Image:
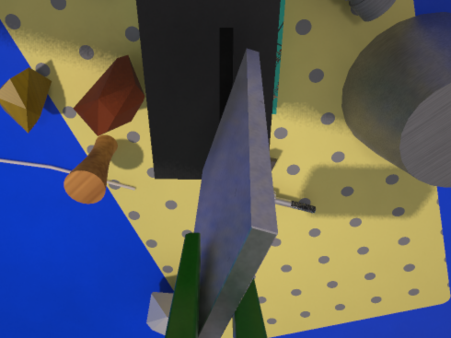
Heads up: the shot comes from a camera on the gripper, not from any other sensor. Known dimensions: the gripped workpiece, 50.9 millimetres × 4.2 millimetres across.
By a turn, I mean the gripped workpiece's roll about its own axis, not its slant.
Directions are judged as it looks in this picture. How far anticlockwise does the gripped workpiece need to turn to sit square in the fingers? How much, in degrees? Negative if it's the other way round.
+17
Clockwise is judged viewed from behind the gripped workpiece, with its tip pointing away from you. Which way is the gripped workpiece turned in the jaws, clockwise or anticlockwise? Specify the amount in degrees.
17° clockwise
